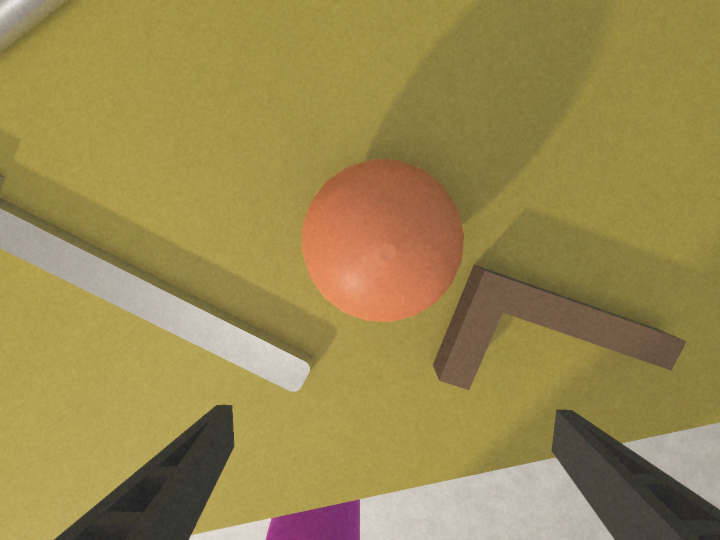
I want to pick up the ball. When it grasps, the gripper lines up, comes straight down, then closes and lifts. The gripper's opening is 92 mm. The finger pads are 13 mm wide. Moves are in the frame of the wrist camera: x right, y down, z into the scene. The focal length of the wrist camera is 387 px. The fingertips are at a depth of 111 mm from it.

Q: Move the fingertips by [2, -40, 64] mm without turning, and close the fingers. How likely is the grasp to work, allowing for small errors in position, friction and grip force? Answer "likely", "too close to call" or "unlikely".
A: too close to call
